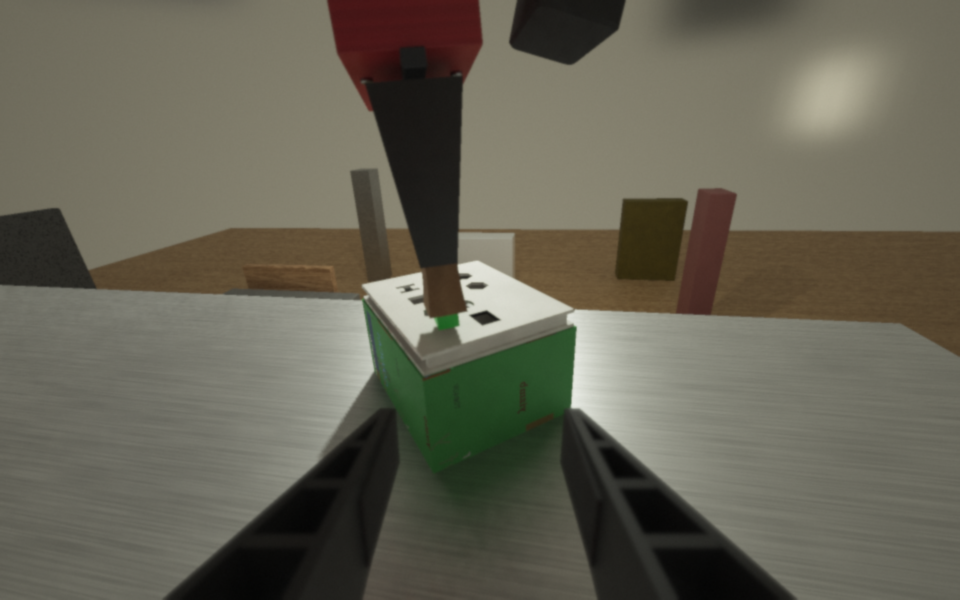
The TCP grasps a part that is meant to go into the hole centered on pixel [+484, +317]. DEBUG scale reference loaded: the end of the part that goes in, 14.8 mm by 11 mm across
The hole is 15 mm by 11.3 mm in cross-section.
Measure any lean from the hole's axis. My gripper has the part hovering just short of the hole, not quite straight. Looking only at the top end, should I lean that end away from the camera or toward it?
Toward the camera.

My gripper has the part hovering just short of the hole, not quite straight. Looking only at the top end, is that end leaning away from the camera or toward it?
Away from the camera.

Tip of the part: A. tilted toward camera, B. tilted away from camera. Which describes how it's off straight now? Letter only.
A

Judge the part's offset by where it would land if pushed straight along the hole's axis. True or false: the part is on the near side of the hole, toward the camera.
True

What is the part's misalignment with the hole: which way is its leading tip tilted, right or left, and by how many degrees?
Right, 4 degrees

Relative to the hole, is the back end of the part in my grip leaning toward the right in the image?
No

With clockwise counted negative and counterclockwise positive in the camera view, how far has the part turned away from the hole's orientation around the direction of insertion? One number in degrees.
-14°

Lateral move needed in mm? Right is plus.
20 mm

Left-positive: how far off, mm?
20 mm

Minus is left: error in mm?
-20 mm
